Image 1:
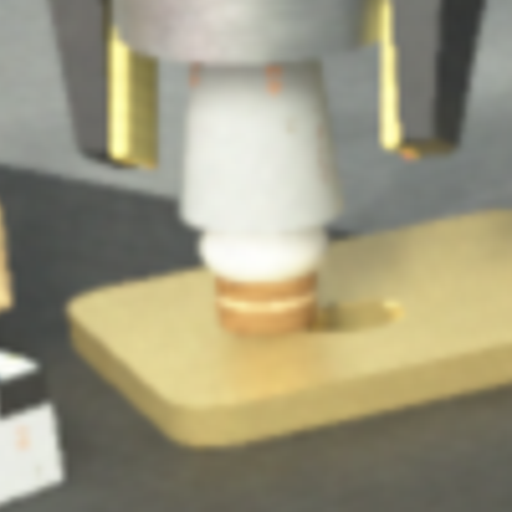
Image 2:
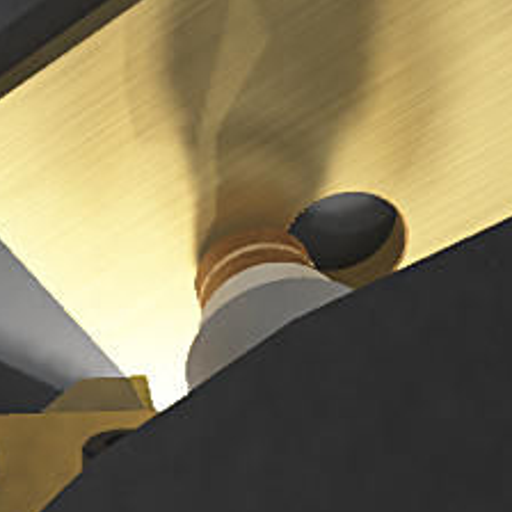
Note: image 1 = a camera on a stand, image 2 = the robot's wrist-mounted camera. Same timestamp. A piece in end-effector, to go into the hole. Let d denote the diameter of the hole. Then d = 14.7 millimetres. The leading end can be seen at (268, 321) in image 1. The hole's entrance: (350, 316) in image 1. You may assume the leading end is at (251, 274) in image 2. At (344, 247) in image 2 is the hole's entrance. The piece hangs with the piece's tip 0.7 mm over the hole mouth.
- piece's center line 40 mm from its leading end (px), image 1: (255, 47)
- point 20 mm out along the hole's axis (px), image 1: (333, 181)
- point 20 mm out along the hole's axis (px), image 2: (380, 352)
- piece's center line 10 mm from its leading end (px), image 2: (270, 324)
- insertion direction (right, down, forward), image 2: [-0.03, -0.67, 0.74]
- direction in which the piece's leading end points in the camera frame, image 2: [-0.12, -0.66, 0.74]
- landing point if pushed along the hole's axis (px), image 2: (250, 271)
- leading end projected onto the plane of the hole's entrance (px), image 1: (268, 326)
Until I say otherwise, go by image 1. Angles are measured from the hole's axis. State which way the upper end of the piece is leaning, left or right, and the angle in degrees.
Right, 5 degrees
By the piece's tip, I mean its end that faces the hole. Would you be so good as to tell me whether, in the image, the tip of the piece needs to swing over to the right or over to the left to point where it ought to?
It needs to swing 5° over to the right.
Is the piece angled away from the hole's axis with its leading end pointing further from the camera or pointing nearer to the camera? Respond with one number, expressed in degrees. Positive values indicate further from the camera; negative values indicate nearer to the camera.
1
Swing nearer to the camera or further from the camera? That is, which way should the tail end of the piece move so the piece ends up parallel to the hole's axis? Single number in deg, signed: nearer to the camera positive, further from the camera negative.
-1
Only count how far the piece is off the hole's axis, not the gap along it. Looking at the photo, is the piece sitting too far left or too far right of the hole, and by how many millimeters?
Too far left, 11 mm
